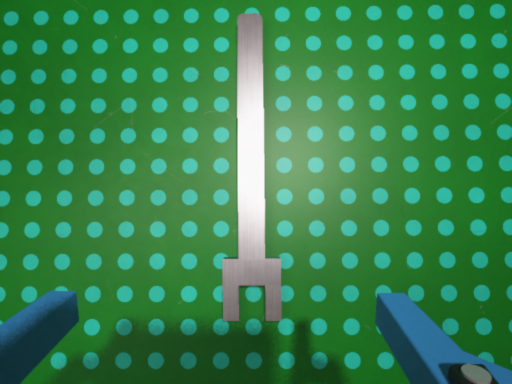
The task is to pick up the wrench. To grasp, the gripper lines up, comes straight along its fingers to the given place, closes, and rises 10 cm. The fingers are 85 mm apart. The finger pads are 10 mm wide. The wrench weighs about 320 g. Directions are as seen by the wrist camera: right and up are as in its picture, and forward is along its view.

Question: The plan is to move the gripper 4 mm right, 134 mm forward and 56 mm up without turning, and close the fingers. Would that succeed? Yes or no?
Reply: Yes

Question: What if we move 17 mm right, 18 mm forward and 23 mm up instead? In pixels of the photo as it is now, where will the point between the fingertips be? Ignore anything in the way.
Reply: [279, 220]

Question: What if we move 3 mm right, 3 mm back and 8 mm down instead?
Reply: [234, 341]

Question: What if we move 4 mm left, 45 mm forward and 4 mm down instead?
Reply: [226, 279]

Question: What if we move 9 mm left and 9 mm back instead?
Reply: [187, 319]

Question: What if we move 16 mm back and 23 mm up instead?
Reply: [220, 234]

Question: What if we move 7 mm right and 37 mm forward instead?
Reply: [251, 275]
